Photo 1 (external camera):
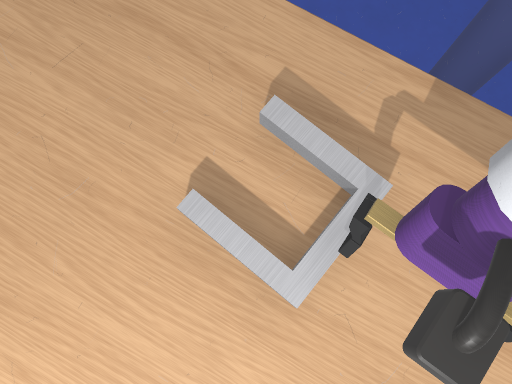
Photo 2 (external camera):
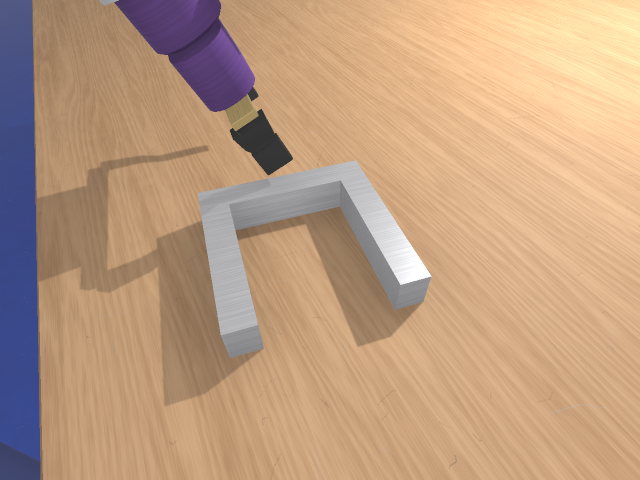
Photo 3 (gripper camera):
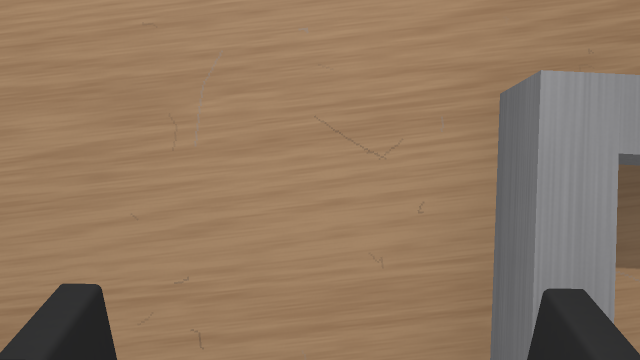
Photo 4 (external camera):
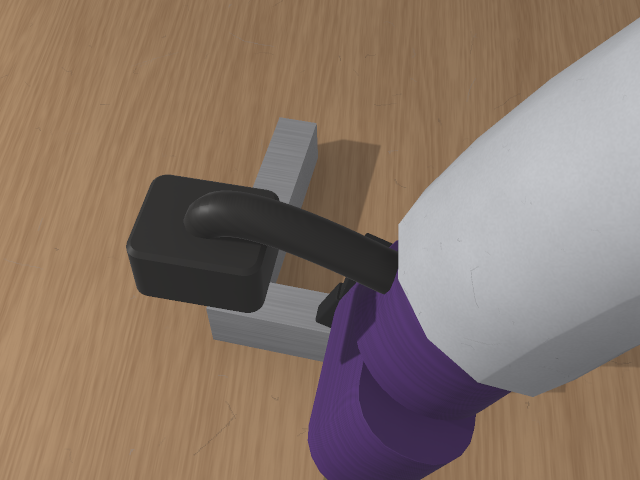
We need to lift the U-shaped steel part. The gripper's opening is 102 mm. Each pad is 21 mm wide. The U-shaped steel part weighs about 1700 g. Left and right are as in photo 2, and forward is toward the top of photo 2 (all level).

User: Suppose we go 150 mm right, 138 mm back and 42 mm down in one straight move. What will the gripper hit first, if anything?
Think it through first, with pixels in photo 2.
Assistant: Path of the gripper's tip: (261, 129) to (455, 280)
Height above the table: 40 mm to -3 mm
After 75 mm, a finger hits the U-shaped steel part at (362, 217).
Answer: The U-shaped steel part
